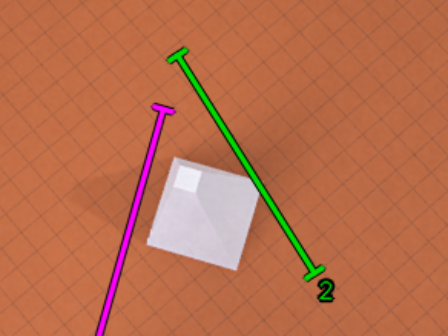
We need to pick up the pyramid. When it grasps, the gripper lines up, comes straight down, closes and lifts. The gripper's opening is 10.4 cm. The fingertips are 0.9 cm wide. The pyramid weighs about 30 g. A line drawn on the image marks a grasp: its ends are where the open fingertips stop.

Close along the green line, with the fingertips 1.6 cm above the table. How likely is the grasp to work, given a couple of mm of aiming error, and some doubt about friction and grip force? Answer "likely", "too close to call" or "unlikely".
unlikely
